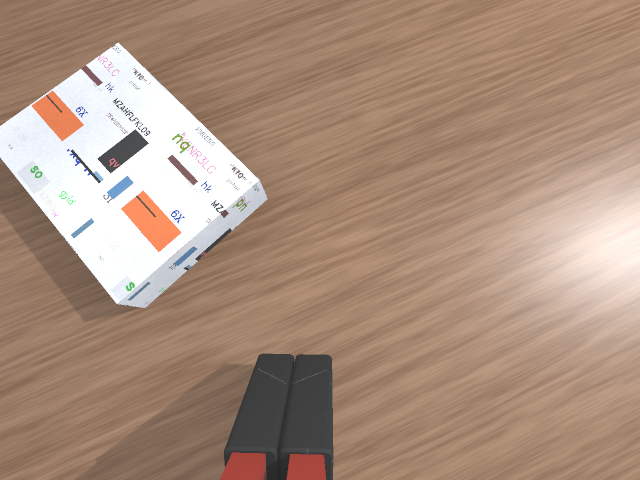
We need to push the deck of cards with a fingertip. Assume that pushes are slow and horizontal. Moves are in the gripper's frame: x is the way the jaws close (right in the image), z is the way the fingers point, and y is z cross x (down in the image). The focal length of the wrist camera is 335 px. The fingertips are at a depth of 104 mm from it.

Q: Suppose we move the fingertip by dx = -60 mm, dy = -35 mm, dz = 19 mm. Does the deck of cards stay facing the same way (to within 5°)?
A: No
